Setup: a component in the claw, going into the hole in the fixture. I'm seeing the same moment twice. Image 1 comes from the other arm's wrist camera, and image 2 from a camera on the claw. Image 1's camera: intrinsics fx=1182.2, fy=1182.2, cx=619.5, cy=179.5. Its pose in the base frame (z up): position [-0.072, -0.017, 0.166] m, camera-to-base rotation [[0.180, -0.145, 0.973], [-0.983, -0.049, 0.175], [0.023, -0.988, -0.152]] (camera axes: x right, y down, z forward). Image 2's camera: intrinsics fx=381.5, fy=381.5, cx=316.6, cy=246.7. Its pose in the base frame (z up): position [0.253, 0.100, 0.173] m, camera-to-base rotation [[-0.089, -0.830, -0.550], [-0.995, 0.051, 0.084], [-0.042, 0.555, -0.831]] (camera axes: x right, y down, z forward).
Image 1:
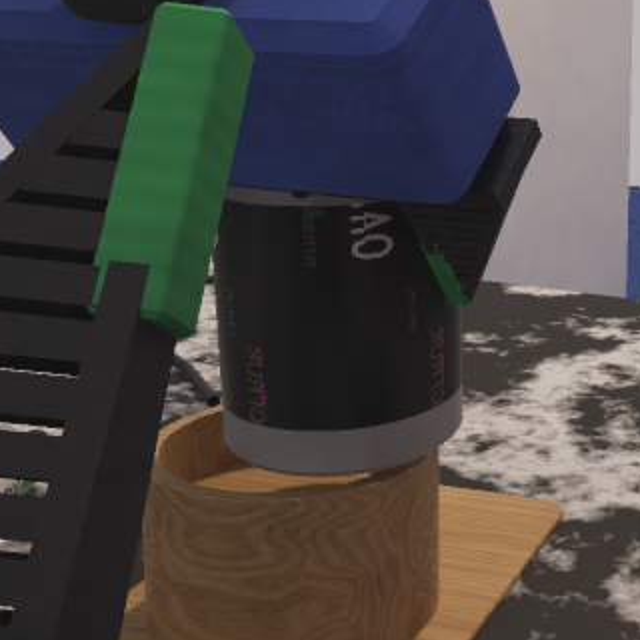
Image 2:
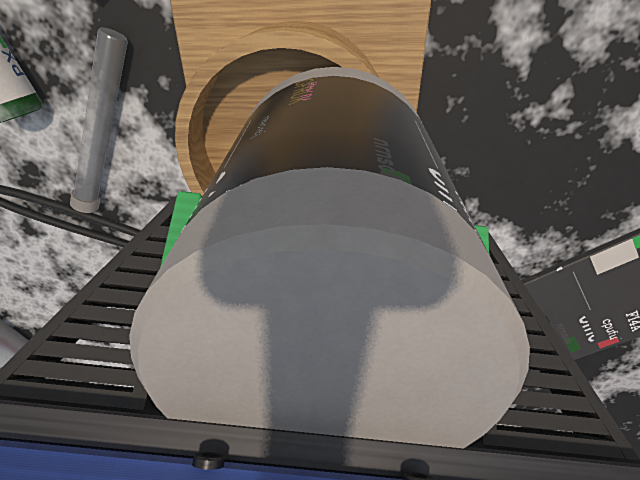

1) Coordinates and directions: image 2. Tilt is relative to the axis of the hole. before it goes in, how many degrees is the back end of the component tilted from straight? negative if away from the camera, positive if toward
-3.1°
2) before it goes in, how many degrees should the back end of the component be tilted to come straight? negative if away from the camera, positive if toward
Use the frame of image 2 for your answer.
+3.1°
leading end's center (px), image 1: (346, 428)
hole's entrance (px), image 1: (294, 439)
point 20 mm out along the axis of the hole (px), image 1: (292, 367)
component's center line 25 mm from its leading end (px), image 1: (342, 337)
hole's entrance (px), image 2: (287, 158)
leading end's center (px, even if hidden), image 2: (332, 165)
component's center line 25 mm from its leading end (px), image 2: (331, 204)
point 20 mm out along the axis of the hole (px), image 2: (280, 183)
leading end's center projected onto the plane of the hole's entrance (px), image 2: (332, 159)
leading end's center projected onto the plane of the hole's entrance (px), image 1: (347, 447)
